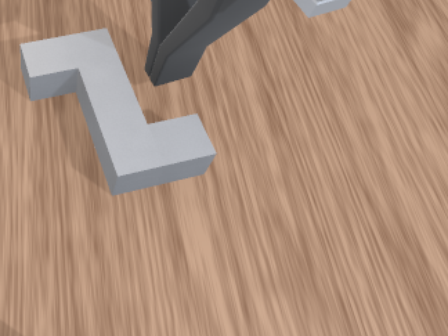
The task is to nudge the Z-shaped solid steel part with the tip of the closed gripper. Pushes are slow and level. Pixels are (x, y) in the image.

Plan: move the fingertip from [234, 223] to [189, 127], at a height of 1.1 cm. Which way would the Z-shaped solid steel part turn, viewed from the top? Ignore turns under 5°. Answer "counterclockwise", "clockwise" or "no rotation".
counterclockwise
